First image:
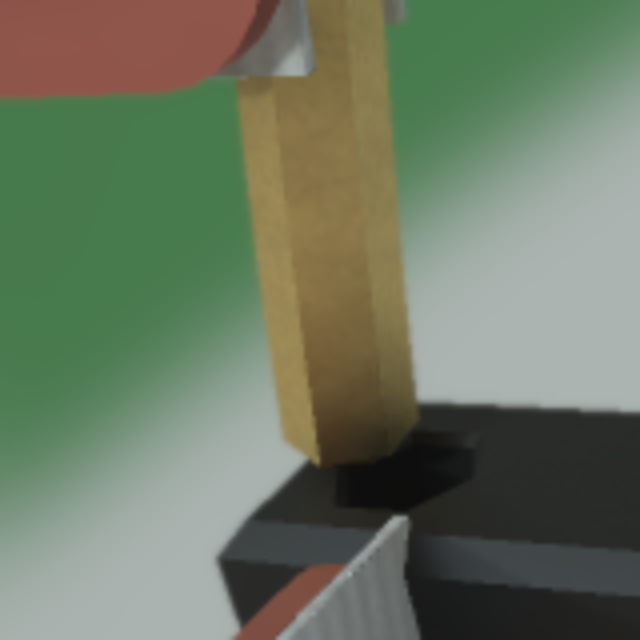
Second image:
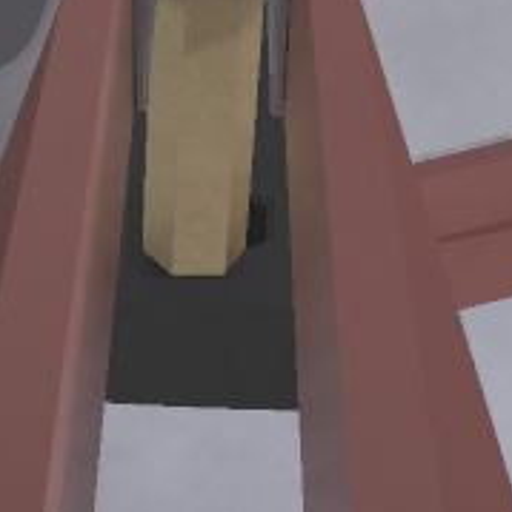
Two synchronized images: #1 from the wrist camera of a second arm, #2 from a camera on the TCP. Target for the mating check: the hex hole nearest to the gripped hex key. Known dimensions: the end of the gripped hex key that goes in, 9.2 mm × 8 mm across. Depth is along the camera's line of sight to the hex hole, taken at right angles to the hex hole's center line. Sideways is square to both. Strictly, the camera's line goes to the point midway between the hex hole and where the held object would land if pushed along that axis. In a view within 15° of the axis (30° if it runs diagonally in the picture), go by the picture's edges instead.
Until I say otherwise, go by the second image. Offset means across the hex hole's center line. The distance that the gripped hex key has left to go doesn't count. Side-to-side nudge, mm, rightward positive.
2.3 mm

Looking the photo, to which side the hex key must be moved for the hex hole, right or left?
Right

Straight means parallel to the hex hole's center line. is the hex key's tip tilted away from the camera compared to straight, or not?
no

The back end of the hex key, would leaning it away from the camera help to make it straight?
No

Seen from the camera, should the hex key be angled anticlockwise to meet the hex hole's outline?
Yes

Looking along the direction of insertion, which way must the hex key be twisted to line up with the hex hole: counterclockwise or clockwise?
counterclockwise

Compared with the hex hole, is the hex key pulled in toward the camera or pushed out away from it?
Pulled in

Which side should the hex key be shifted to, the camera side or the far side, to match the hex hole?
The far side, 6.0 mm.

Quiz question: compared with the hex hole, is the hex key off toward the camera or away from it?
Toward it
